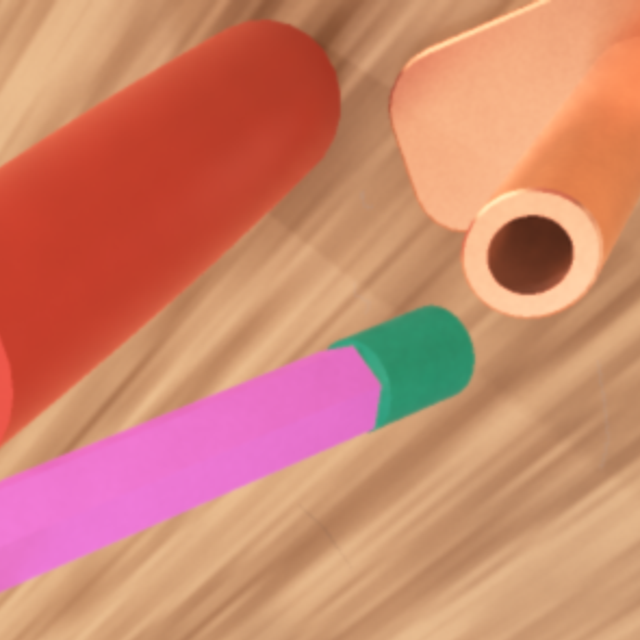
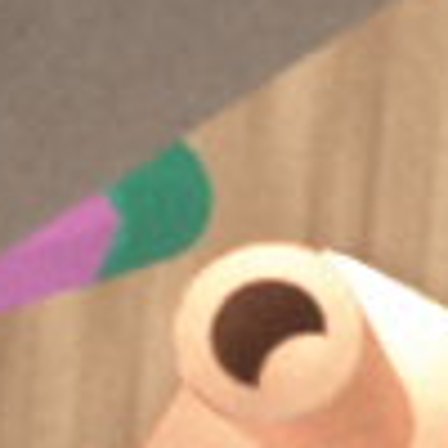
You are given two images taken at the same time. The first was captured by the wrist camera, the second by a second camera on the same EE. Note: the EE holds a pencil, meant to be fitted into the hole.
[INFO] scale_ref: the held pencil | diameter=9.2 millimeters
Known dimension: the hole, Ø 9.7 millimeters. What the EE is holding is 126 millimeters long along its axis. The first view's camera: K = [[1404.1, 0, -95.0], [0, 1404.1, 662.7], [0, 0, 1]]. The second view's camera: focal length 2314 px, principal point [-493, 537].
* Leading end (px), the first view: [444, 348]
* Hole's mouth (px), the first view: [529, 255]
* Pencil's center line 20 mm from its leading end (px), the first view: [286, 415]
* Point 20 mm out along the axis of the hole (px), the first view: [490, 316]
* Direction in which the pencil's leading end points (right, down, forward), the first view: [0.86, -0.38, 0.34]
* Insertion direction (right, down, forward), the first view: [0.52, -0.53, 0.67]
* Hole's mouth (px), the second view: [267, 333]
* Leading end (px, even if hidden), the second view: [159, 194]
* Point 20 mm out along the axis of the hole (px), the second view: [239, 298]
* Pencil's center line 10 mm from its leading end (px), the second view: [79, 217]
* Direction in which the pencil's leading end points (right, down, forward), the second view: [0.71, -0.25, 0.66]
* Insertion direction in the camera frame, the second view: [0.41, 0.05, 0.91]
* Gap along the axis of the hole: 42 mm
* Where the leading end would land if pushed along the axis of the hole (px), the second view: [234, 286]
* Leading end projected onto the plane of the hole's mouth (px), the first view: [536, 213]

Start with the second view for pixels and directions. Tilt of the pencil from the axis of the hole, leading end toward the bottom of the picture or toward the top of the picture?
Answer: Up

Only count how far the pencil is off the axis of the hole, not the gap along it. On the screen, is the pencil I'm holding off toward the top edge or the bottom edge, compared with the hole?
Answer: top

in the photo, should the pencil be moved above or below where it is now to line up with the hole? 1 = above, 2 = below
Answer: 2

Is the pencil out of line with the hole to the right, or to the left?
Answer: left

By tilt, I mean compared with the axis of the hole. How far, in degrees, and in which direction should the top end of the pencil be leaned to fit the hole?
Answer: 22.8° to the right

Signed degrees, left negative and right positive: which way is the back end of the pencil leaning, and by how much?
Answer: -22.8°
